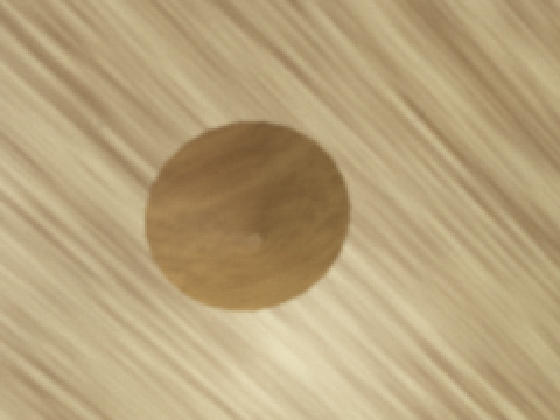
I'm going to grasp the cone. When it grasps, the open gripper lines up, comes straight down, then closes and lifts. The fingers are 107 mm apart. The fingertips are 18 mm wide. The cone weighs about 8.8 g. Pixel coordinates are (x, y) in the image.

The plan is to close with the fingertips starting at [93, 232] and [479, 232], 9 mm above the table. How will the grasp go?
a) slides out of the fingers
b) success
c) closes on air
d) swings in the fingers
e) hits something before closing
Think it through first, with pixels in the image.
Way in: clear.
The fingers overlap it by 6 mm from their tips.
They meet a corner or a slope.
That's too steep for friction to hold.
Answer: a
